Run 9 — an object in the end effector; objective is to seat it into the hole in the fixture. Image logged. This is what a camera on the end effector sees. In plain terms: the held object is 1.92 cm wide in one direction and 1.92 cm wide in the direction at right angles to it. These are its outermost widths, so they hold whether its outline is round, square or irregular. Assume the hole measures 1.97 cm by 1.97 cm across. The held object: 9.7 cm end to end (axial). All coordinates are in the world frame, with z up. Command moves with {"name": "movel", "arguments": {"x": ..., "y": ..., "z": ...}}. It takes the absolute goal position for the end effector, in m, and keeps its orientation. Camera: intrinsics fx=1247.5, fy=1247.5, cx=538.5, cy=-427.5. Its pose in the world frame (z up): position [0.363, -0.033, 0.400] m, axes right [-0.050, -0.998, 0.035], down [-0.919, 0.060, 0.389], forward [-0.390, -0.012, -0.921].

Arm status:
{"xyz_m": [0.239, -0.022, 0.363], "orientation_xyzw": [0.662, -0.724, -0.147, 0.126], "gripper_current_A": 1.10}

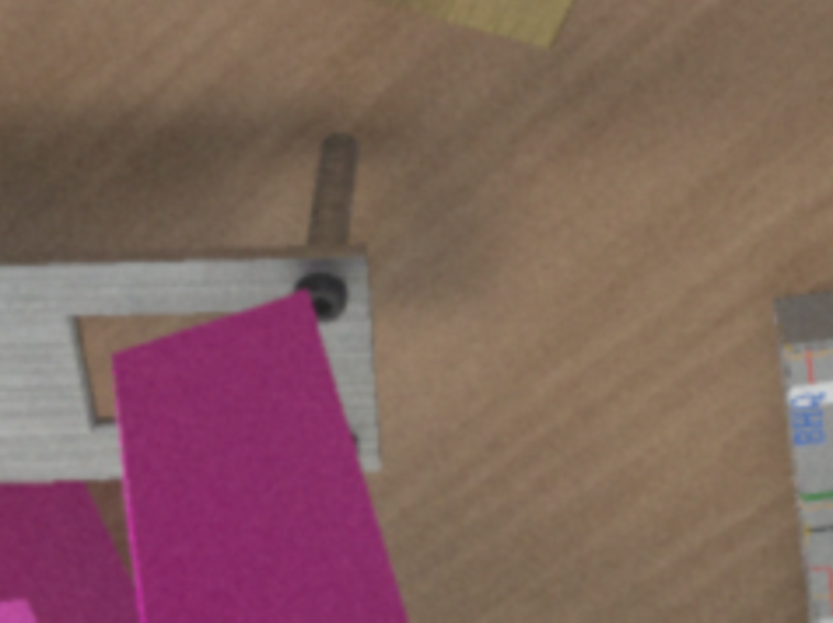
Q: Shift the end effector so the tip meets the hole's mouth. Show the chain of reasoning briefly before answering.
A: Now at [0.239, -0.022, 0.363]
Move by [-0.018, 0.012, -0.015]
x: 0.239 - 0.018 = 0.221
y: -0.022 + 0.012 = -0.010
z: 0.363 - 0.015 = 0.348
Answer: {"name": "movel", "arguments": {"x": 0.221, "y": -0.010, "z": 0.348}}
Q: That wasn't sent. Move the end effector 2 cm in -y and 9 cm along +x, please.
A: {"name": "movel", "arguments": {"x": 0.329, "y": -0.042, "z": 0.363}}
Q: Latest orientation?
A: [0.662, -0.724, -0.147, 0.126]
